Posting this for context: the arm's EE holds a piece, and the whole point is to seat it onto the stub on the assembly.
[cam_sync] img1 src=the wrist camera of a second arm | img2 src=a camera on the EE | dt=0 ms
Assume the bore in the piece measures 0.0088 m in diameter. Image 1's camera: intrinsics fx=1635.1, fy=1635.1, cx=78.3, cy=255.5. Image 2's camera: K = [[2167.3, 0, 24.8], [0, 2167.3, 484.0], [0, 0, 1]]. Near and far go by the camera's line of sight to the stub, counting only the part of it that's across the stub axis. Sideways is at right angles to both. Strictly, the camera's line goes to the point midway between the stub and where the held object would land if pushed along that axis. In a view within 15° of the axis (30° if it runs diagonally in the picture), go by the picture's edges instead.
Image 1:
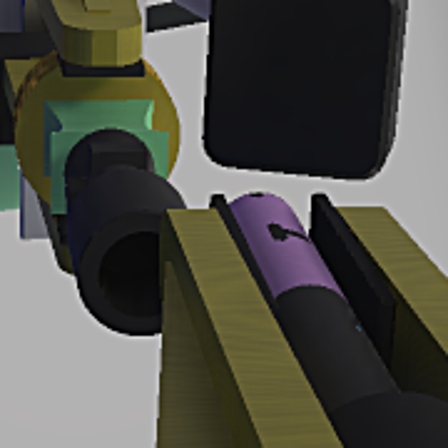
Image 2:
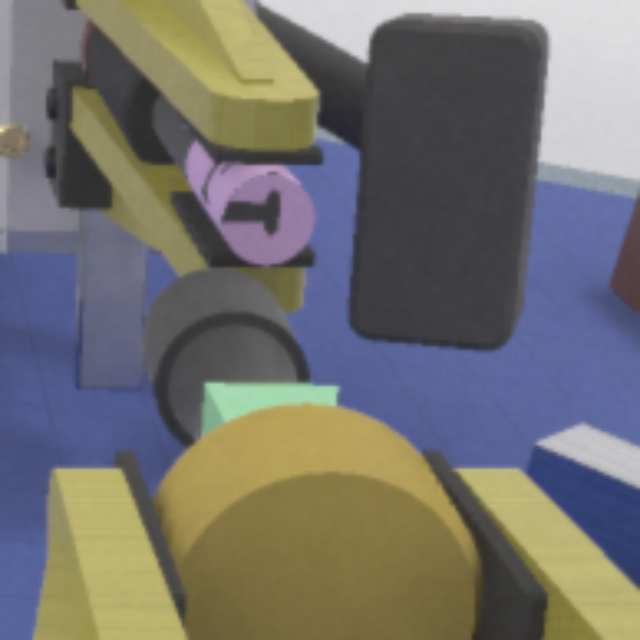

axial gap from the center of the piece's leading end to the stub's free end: 0.4 mm
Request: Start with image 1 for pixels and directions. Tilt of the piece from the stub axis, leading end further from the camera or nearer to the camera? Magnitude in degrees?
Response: nearer, 2.6 degrees
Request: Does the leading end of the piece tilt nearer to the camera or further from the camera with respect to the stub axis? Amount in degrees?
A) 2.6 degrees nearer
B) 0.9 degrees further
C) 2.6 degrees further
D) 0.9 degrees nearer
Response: A
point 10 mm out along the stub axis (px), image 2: (290, 248)
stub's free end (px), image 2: (268, 220)
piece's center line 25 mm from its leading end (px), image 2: (247, 425)
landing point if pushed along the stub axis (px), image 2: (212, 335)
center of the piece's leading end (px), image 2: (213, 337)
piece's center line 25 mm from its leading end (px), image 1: (118, 199)
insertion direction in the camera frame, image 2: [-0.07, -0.35, 0.93]
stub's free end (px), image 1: (256, 232)
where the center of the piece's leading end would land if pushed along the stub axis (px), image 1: (144, 276)
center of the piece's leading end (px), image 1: (143, 274)
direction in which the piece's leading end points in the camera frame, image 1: [0.07, 0.32, -0.94]
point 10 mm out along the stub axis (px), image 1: (238, 197)
